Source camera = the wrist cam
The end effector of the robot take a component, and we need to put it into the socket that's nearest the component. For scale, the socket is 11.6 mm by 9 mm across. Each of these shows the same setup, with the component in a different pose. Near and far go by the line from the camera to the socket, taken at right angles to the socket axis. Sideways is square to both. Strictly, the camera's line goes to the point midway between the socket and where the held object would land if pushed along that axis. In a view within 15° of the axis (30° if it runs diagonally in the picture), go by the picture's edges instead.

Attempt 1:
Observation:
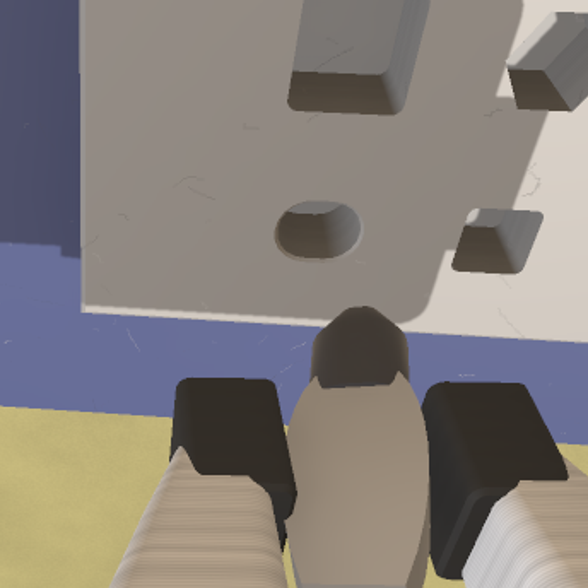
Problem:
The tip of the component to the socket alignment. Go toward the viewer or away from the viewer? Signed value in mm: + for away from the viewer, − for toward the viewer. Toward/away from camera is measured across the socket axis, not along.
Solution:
+4.8

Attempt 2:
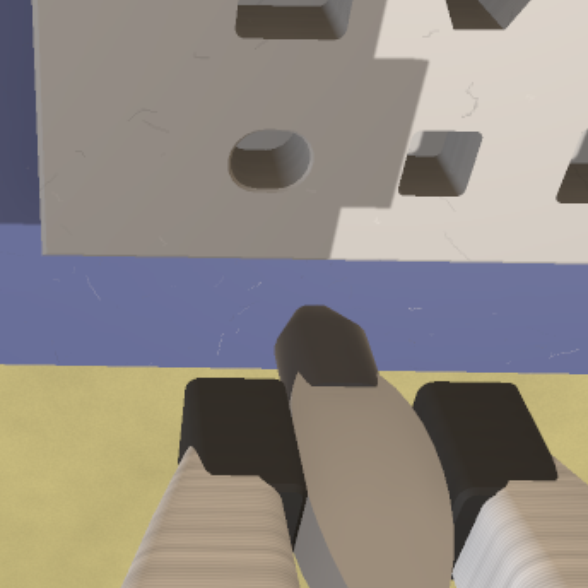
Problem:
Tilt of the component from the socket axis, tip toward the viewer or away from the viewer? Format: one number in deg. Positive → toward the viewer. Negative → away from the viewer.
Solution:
0
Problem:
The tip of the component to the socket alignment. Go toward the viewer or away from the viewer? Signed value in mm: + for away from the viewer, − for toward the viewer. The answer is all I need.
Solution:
0.0

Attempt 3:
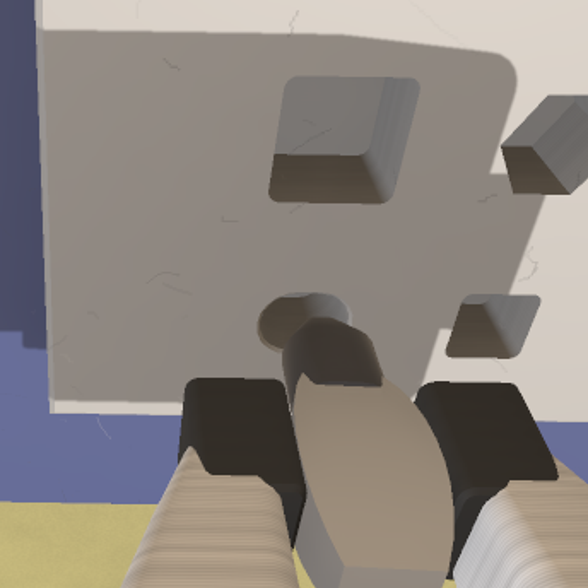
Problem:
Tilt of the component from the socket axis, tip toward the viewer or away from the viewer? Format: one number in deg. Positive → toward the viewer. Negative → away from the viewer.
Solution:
-5
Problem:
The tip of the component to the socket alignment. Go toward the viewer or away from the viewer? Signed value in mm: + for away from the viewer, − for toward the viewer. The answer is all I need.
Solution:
+7.3

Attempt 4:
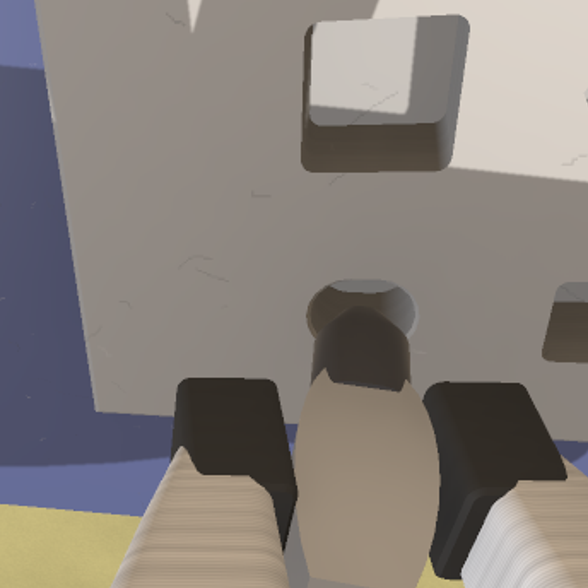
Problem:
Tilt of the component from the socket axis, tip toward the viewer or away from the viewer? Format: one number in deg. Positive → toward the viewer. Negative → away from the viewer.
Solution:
+4
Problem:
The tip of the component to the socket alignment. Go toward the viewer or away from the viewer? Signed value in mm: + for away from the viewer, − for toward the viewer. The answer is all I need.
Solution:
0.0
